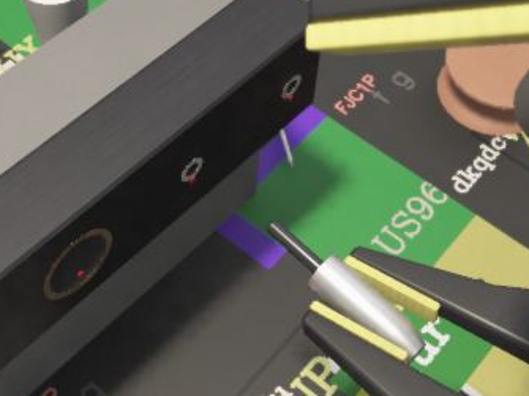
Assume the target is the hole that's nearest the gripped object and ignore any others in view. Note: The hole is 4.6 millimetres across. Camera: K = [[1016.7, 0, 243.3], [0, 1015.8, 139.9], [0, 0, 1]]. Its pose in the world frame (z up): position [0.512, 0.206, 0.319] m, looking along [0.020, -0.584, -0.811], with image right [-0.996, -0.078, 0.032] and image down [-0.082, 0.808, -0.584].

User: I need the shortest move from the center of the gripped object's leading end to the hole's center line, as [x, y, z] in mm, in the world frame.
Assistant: [0.7, 0.9, -1.9]
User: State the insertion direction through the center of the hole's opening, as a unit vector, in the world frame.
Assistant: [0.78, -0.63, 0.00]
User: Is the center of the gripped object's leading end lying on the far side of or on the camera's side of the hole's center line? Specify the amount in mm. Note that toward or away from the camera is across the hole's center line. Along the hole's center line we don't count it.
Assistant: 1 mm to the camera's side
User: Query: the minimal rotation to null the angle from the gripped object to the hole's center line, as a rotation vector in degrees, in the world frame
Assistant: [2, 3, 1]
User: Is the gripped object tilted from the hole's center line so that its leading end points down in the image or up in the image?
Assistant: Up
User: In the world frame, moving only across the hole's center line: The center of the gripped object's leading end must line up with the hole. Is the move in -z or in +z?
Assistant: -z
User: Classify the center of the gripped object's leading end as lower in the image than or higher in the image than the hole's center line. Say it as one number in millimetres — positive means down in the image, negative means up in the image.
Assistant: -2
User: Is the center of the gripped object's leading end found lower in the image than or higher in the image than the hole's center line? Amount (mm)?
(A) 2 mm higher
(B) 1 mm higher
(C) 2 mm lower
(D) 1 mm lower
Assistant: A
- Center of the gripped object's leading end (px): (270, 224)
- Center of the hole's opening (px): (192, 169)
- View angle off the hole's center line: 66 degrees
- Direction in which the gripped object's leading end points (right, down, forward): [-0.71, -0.61, 0.34]
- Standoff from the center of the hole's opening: 27 mm
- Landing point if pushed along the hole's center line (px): (195, 163)
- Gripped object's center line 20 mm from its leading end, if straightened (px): (329, 273)
